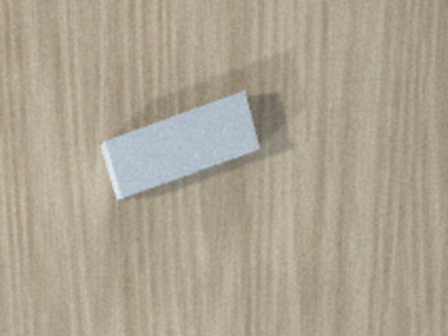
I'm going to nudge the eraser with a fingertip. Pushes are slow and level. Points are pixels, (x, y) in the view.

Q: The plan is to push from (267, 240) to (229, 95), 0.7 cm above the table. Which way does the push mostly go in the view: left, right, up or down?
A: up

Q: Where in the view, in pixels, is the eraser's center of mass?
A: (178, 147)

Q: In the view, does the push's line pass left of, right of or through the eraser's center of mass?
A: Right of it

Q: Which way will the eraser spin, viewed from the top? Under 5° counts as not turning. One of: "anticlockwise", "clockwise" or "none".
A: anticlockwise
